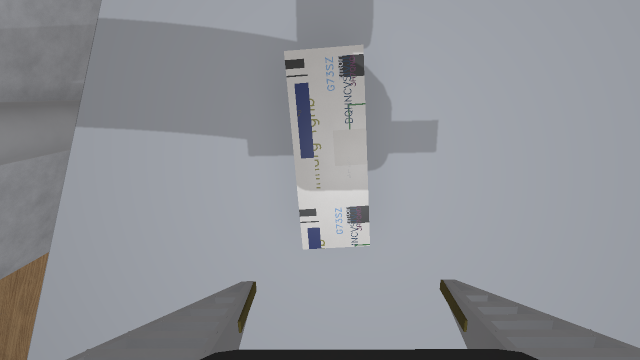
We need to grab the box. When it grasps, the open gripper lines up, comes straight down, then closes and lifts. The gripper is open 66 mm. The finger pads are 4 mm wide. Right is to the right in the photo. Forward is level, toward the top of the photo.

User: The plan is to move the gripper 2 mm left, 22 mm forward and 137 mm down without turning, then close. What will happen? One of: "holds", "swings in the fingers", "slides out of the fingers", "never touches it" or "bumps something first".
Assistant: holds

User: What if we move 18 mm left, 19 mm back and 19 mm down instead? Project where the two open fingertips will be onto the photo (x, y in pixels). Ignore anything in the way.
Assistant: [228, 297] and [379, 295]

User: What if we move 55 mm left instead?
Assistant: [106, 283] and [285, 282]

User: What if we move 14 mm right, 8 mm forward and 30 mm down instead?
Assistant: [301, 229] and [450, 227]

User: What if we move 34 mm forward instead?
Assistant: [250, 197] and [450, 194]

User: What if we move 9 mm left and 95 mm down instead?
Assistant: [274, 200] and [375, 198]

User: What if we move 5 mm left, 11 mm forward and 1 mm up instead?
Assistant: [240, 260] and [429, 258]
